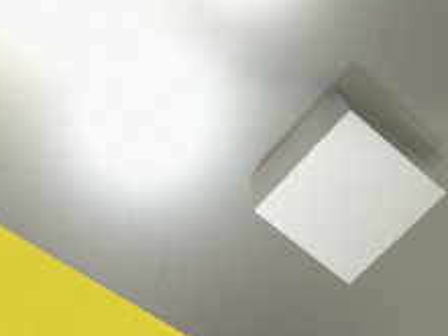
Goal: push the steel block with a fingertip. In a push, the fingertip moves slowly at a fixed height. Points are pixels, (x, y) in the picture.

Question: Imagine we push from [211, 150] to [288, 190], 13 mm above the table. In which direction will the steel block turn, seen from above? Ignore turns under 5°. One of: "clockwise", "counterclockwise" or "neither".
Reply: counterclockwise
